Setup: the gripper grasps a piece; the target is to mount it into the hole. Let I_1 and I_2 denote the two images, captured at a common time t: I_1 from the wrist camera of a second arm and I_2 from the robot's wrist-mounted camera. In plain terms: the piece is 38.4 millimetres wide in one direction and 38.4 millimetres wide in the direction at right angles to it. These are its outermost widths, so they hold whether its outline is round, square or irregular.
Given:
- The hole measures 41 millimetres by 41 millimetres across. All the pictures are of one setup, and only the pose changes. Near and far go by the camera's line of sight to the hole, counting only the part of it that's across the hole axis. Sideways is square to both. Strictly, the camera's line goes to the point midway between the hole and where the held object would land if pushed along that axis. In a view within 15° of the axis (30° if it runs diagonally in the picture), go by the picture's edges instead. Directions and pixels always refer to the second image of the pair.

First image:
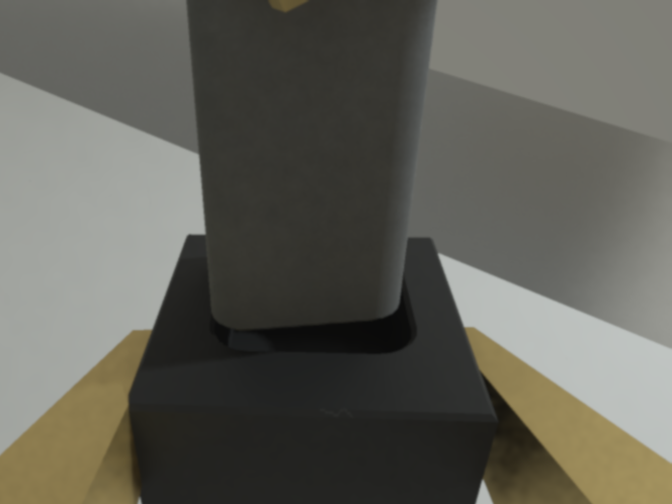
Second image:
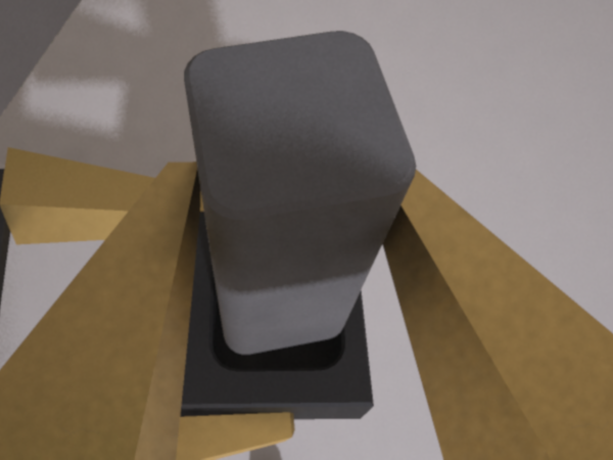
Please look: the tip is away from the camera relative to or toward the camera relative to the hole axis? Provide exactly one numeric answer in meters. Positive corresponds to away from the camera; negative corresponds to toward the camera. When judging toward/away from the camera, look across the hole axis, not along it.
0.0036

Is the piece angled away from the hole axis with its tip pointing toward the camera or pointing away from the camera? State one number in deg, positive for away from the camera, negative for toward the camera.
0

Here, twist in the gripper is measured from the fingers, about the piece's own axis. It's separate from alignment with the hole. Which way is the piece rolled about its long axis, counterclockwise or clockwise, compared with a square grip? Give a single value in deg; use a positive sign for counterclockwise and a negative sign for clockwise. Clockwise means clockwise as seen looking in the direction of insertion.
10

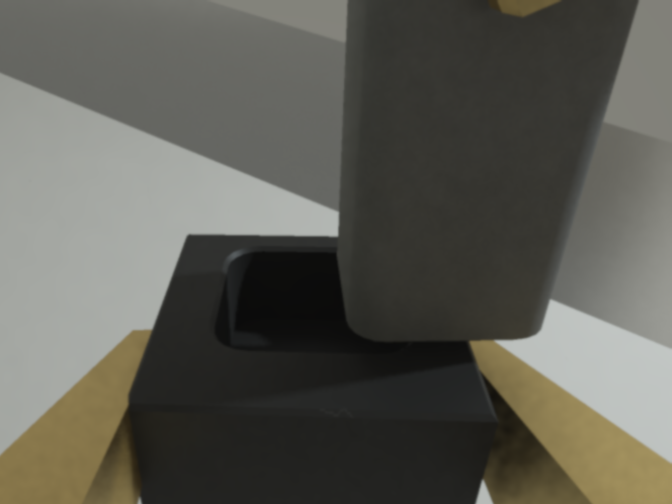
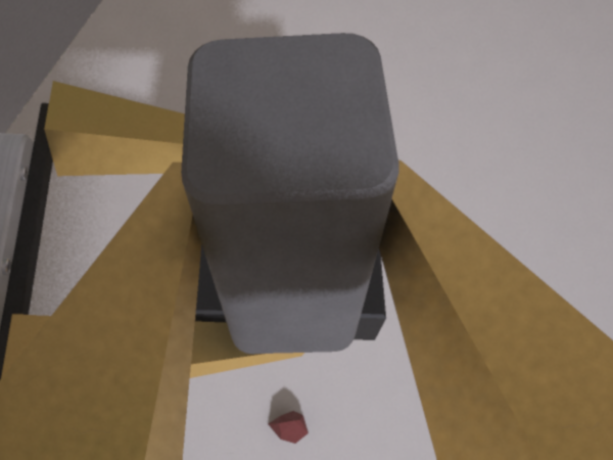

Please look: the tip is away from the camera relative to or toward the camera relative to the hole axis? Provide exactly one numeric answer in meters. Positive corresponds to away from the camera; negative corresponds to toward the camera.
-0.0255

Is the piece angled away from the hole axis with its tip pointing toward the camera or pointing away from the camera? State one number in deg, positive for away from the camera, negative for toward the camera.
-1

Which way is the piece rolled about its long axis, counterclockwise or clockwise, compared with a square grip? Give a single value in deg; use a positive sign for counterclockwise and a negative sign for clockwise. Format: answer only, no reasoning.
0

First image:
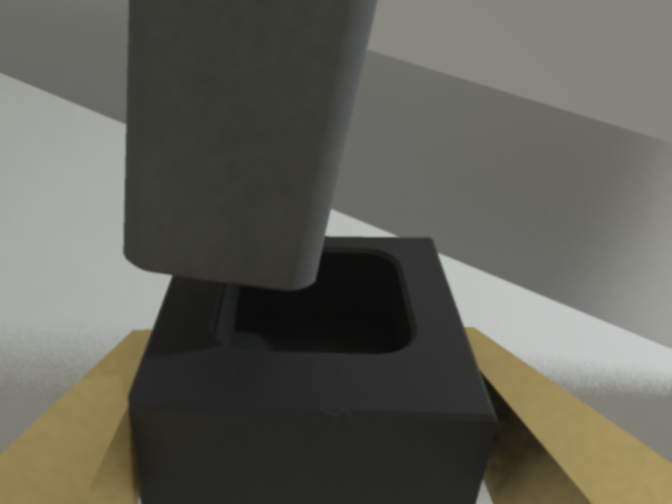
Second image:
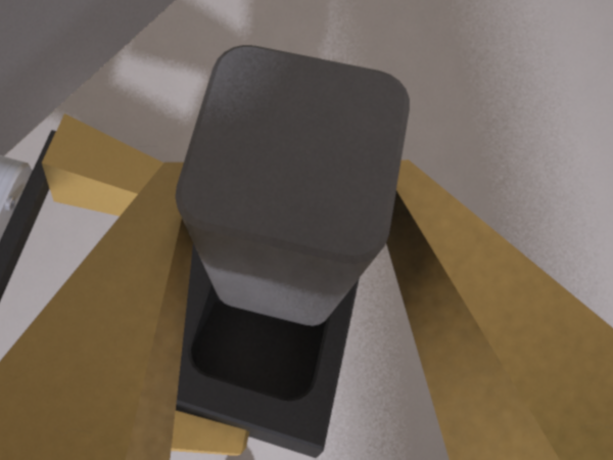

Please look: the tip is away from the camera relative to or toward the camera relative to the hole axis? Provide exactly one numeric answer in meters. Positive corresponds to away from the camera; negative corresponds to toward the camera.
0.0186

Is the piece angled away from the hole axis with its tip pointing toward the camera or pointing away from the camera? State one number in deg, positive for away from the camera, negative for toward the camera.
9

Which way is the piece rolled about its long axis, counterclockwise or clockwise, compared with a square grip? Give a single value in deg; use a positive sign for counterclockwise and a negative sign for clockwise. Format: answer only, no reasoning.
-14

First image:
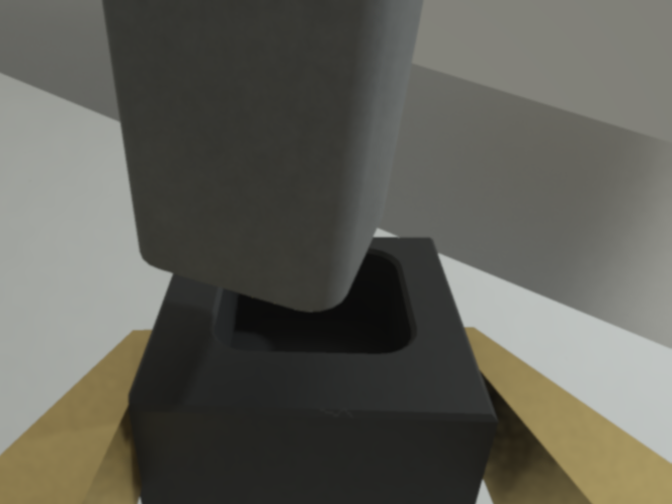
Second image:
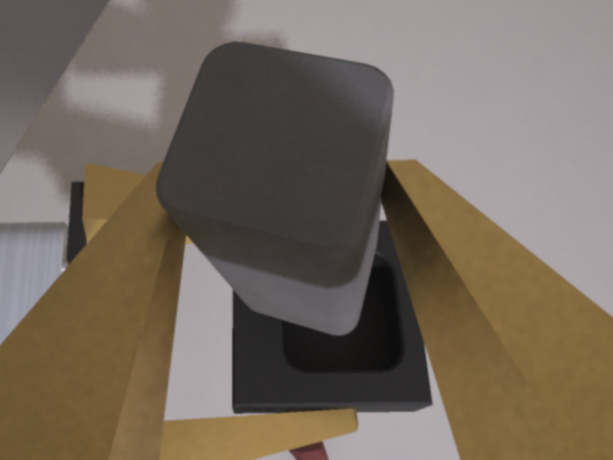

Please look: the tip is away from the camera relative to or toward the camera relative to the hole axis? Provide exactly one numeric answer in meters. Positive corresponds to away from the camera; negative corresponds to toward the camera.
0.0031

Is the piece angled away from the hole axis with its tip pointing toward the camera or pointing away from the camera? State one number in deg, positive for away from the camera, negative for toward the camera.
6

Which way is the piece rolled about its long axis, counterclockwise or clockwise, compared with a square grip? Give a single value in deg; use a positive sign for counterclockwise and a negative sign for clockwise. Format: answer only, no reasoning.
-18

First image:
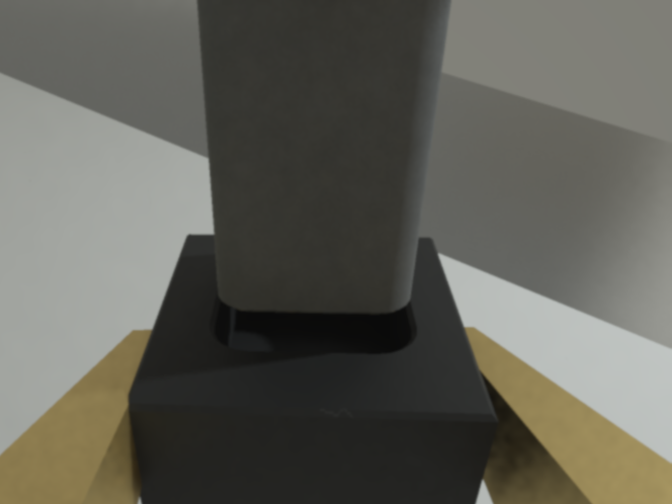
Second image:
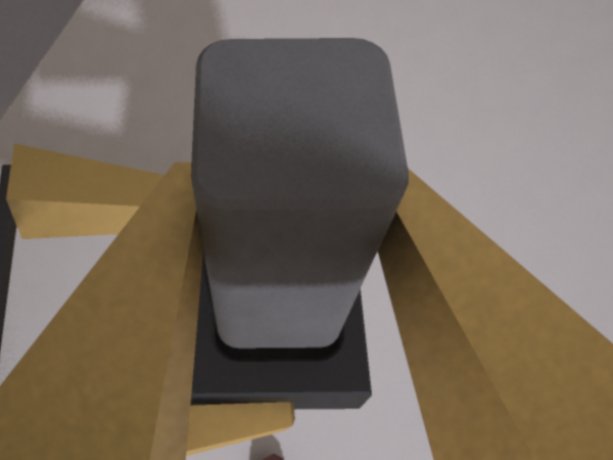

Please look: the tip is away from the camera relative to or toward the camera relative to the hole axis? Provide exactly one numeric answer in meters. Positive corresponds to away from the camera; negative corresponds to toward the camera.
0.0000

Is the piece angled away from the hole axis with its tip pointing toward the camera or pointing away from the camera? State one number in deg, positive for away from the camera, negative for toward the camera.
0

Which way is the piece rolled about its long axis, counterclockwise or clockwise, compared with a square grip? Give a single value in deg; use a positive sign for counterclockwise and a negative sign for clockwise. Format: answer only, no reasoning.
0

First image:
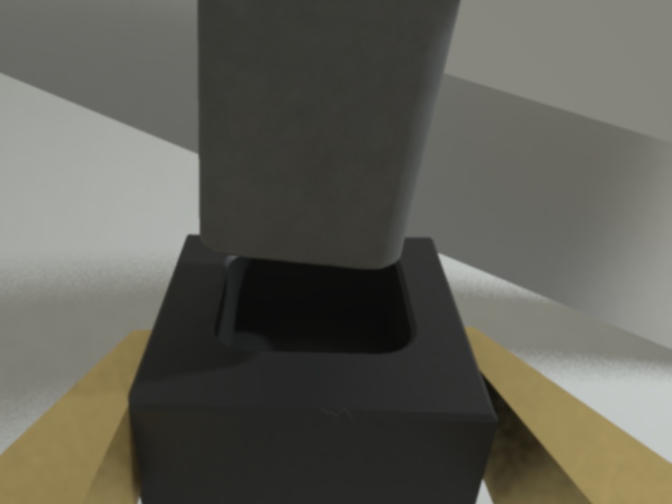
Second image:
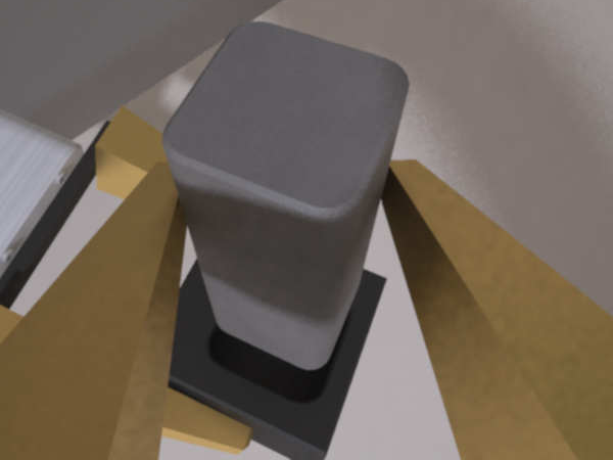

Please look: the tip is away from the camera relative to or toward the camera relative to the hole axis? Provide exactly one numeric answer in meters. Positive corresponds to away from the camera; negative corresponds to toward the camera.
0.0026

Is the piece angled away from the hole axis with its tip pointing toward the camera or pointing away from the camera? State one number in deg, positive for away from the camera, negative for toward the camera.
4

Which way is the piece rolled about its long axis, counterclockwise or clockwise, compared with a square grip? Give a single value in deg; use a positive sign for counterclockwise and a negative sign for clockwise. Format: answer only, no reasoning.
-27
